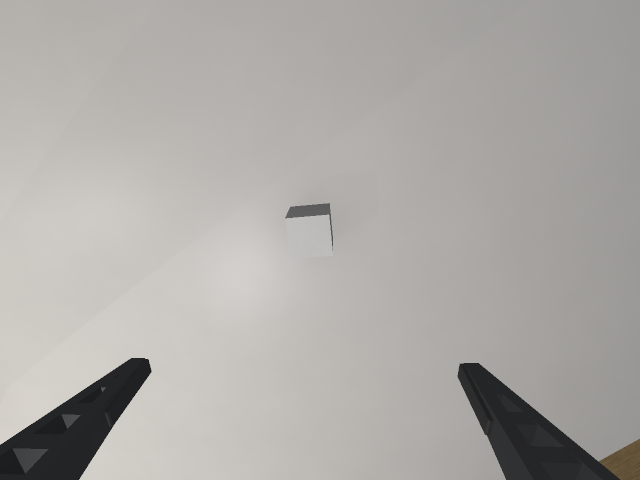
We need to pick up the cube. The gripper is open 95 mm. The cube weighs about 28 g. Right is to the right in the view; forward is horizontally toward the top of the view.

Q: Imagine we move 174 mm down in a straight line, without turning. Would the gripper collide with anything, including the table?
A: Yes
